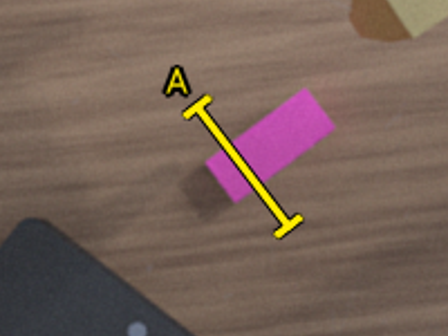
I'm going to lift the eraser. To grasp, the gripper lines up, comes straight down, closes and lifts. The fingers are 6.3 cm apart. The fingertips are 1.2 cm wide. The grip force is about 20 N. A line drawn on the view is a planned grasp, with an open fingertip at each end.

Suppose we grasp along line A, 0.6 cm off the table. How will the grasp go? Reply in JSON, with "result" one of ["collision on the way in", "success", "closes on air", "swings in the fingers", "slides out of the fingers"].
{"result": "success"}
